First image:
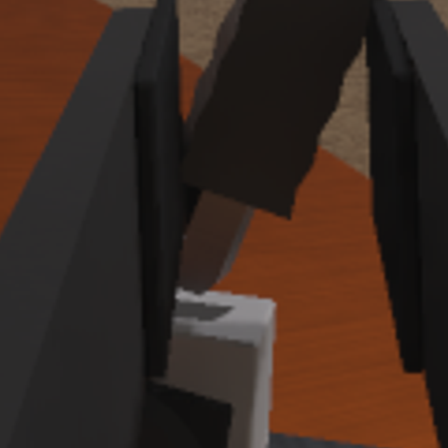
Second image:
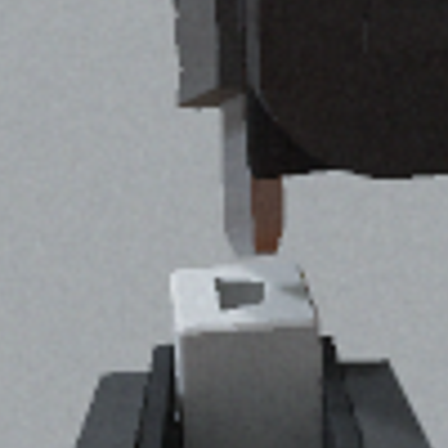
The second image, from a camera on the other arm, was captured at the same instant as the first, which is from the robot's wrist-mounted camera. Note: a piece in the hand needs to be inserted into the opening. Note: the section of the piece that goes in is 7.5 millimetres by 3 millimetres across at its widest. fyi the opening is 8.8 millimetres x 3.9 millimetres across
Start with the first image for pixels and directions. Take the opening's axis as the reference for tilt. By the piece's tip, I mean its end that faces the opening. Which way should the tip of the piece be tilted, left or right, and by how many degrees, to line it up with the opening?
Right, 18 degrees
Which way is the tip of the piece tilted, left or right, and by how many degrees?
Left, 18 degrees
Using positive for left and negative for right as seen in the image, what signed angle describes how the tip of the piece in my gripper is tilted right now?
18°
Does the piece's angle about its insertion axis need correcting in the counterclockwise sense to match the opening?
No.
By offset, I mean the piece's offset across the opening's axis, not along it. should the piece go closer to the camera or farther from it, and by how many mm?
farther from the camera, 1 mm
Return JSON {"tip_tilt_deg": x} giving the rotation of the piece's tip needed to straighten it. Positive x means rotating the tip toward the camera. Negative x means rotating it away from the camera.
{"tip_tilt_deg": 6}
